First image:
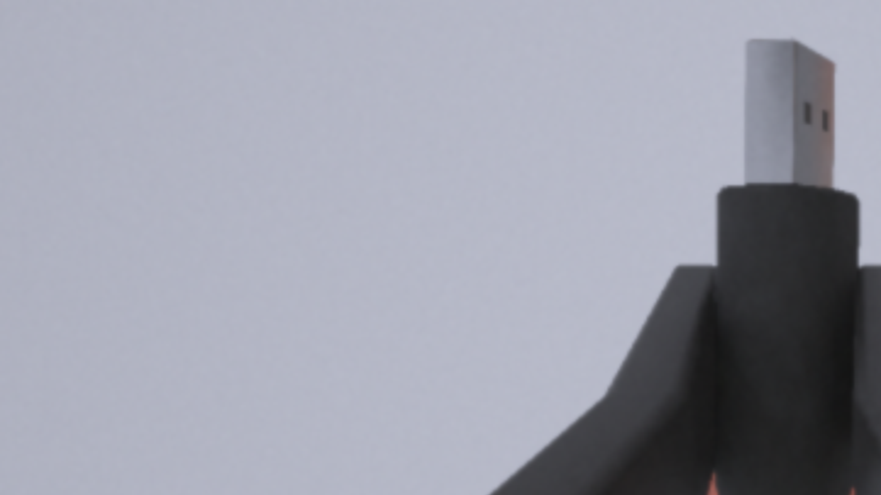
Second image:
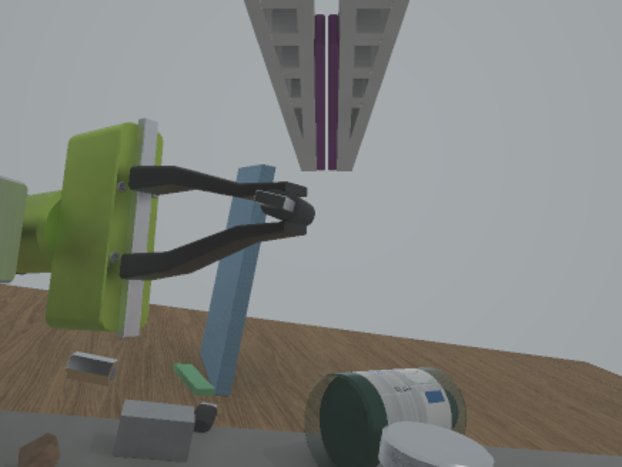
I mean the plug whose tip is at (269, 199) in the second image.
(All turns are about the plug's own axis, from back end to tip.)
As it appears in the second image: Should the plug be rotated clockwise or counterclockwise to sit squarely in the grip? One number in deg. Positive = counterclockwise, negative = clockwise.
14.2
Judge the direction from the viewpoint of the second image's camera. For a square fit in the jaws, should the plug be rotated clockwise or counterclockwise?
Counterclockwise
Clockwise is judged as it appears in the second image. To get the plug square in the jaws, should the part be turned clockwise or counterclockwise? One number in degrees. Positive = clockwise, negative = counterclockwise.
-14.2
